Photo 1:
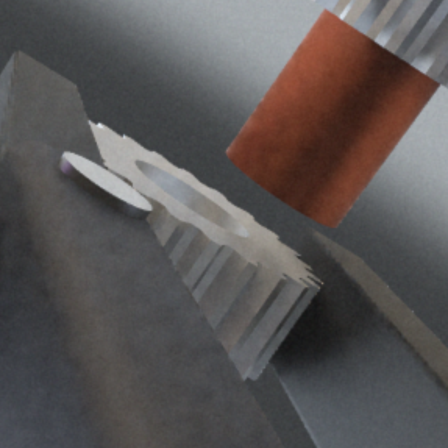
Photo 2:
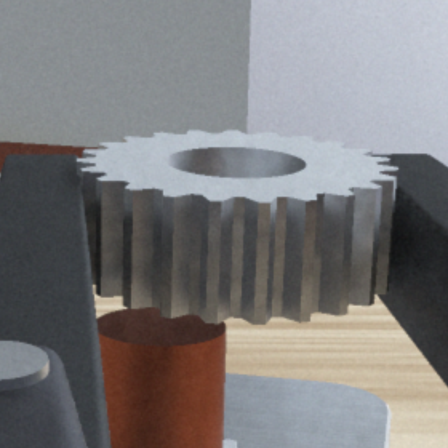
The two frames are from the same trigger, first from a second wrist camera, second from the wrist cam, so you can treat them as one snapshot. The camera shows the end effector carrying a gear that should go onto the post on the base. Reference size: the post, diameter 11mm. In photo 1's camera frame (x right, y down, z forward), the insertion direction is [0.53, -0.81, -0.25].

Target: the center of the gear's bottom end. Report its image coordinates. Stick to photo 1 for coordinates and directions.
x=191, y=197
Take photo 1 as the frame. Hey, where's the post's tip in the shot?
x=281, y=188
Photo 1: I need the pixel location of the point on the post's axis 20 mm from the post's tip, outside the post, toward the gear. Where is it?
x=148, y=375
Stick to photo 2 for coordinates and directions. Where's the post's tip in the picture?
x=159, y=325
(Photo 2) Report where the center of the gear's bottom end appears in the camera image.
x=231, y=271
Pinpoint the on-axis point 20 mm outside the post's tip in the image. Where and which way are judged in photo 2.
x=163, y=83
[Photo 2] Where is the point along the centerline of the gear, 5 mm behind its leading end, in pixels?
x=234, y=212
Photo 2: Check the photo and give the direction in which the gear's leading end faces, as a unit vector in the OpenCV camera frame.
[-0.01, 0.97, 0.25]
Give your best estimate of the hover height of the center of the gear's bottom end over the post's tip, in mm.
4.6
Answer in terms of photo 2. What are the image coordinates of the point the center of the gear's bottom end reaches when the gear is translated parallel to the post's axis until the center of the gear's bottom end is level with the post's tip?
x=230, y=324
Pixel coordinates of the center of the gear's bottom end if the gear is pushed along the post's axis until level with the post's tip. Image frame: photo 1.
x=223, y=152
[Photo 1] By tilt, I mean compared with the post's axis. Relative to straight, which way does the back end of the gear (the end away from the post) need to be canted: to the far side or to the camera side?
Far side
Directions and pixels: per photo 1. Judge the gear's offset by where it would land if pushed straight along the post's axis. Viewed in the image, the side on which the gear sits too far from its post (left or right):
Left
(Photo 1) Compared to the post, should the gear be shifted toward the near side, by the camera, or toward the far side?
Toward the far side, 1.8 mm.
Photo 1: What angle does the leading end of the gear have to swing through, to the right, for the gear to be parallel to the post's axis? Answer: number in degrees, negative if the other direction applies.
0.9
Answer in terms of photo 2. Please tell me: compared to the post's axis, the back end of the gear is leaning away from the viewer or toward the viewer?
Toward
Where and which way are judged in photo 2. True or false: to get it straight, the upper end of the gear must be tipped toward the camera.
False
